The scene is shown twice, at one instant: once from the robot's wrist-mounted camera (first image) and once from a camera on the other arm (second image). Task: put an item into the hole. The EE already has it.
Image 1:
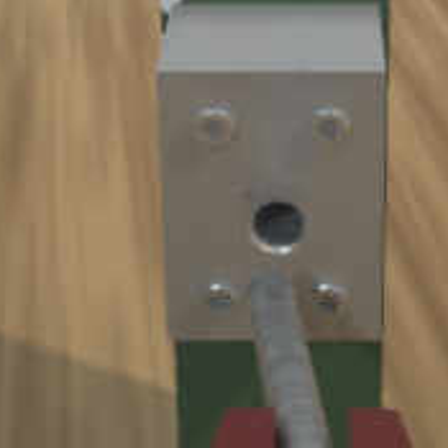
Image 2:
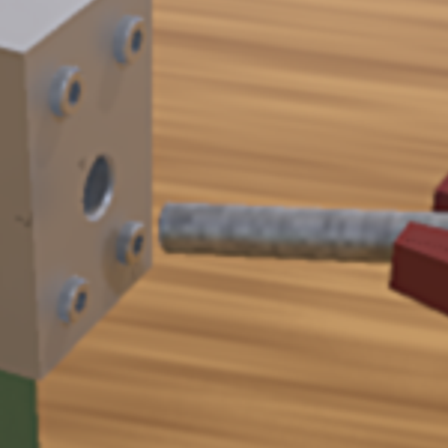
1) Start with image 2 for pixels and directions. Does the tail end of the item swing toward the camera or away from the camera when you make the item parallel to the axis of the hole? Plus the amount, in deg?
3° toward

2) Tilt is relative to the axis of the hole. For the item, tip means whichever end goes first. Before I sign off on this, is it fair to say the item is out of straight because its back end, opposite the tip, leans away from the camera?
Yes
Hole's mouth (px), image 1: (278, 227)
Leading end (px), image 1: (268, 288)
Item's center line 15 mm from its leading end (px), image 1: (288, 382)
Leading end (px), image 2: (165, 227)
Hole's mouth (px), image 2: (99, 187)
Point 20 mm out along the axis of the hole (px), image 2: (308, 242)
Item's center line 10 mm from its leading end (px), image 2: (276, 232)
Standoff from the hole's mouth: 6.9 mm
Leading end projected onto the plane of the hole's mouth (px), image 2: (95, 209)
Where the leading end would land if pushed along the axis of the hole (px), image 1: (270, 242)
